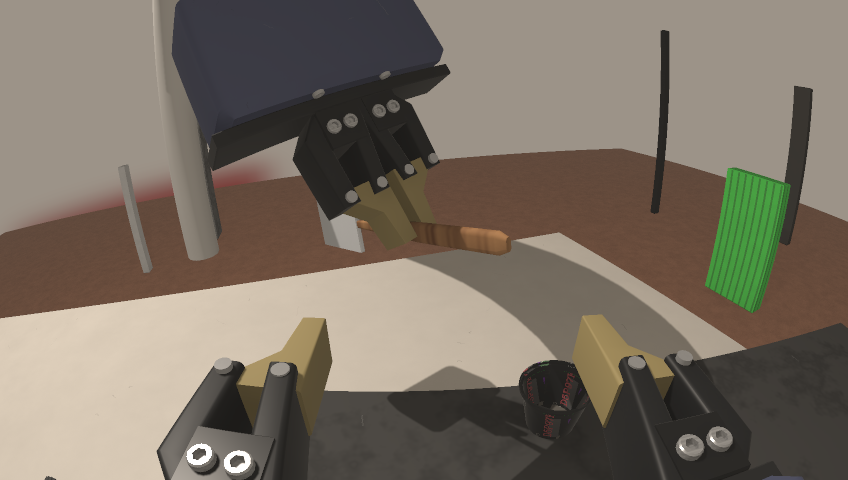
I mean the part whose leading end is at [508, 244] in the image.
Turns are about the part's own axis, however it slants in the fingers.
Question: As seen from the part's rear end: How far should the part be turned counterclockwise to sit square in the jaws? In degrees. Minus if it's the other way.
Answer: -10
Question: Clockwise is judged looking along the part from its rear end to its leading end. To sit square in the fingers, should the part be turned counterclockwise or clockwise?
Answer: Clockwise
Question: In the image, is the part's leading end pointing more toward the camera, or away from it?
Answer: Toward
